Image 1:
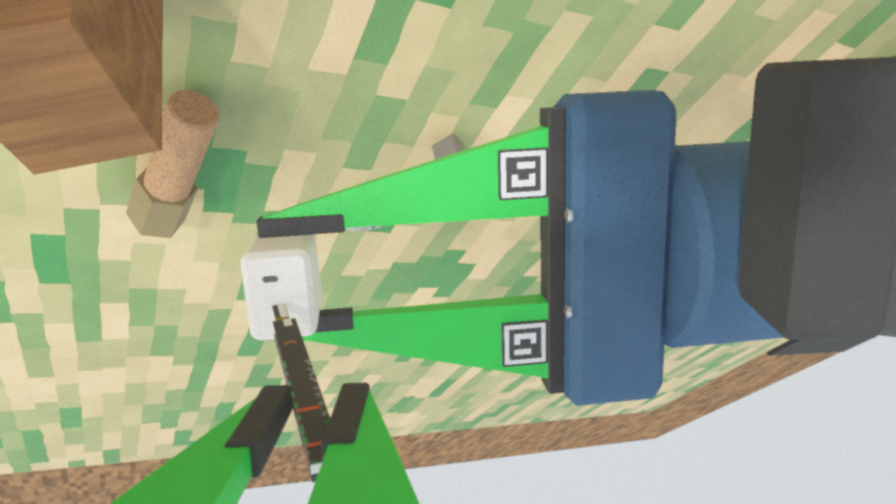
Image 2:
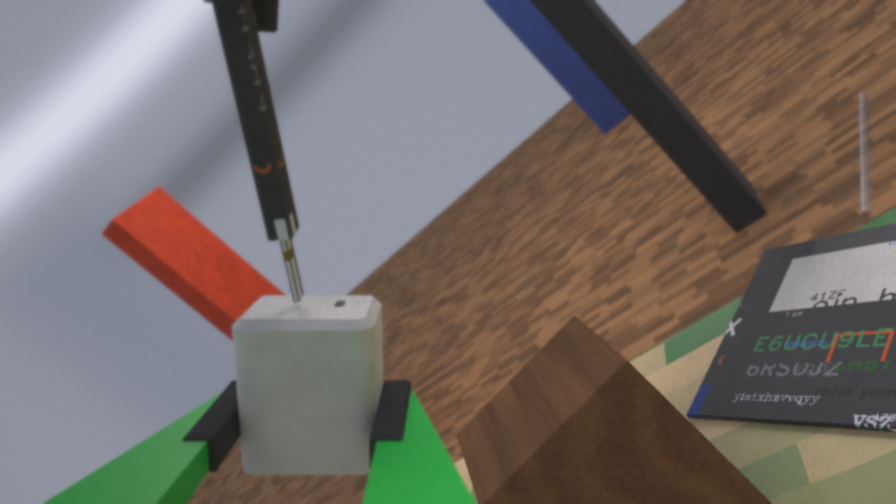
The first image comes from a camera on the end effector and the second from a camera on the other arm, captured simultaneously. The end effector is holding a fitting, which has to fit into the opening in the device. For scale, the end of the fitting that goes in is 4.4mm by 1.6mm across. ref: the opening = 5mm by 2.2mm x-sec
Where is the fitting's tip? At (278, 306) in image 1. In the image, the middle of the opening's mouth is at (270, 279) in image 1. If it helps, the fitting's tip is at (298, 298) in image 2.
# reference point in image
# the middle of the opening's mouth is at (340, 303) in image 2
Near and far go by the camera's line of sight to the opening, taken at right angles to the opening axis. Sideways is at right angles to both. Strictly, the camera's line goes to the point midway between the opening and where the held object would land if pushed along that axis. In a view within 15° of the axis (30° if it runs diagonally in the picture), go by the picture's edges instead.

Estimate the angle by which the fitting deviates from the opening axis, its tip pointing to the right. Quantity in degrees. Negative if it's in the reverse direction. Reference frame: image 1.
-14
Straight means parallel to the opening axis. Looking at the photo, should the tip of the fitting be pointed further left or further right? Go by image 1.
It should be pointed further right.
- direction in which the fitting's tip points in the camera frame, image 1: [-0.35, -0.33, 0.88]
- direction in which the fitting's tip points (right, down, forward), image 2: [0.10, 0.90, 0.43]
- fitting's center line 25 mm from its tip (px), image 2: (273, 185)
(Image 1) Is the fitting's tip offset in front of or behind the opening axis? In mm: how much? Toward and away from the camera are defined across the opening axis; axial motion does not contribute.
behind, 6.8 mm
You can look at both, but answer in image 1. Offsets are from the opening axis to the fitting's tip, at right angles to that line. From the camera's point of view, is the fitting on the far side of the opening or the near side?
The far side
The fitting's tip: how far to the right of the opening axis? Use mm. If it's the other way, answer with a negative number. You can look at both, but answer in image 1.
5.2
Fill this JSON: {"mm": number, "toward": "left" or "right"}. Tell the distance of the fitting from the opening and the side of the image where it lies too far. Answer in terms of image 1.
{"mm": 5.2, "toward": "right"}
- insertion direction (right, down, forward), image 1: [-0.14, -0.26, 0.95]
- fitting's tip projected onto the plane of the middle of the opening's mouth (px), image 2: (299, 306)
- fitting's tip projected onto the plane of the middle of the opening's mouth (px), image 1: (279, 304)
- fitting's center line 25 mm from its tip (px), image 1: (289, 342)
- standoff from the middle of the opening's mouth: 1.8 mm
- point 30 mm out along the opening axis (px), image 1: (255, 312)
